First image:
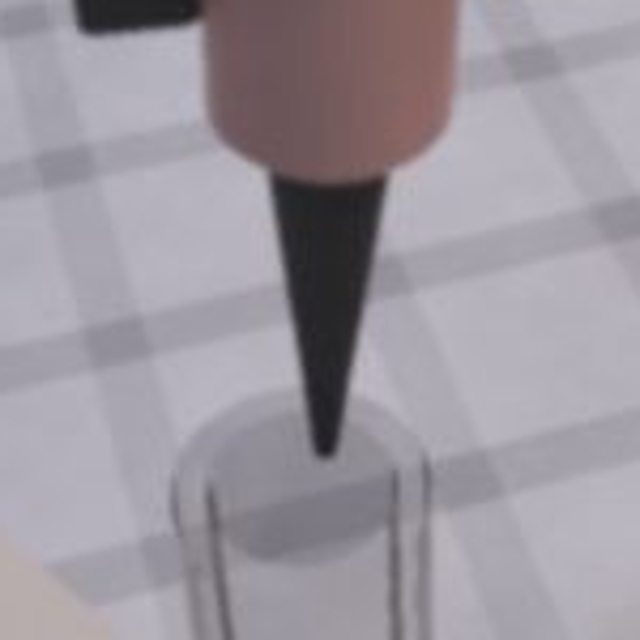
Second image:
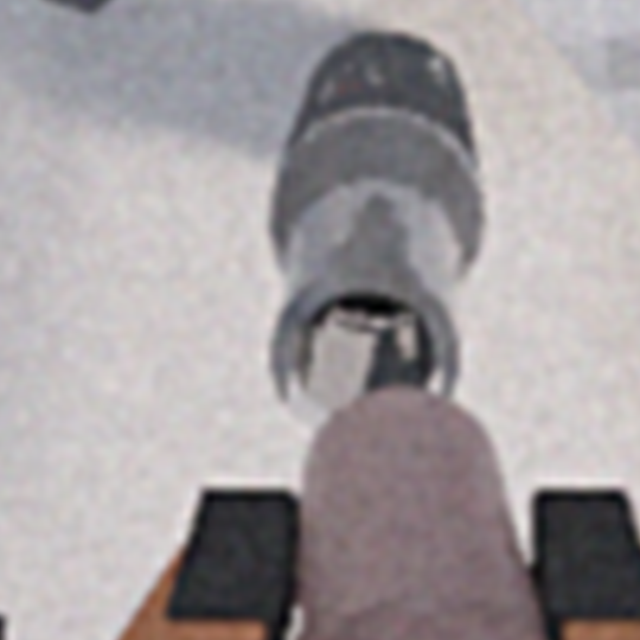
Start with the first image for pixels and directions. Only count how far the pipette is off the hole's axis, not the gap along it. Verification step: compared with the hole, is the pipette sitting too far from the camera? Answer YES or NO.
YES
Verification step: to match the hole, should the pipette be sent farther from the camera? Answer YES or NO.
NO
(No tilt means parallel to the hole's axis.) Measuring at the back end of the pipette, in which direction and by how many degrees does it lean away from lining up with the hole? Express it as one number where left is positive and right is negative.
-3°
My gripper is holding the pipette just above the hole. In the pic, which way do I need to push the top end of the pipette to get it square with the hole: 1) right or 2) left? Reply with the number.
2
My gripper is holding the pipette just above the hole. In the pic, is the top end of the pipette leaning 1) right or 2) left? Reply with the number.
1
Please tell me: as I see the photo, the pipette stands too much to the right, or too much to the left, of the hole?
Too much to the right
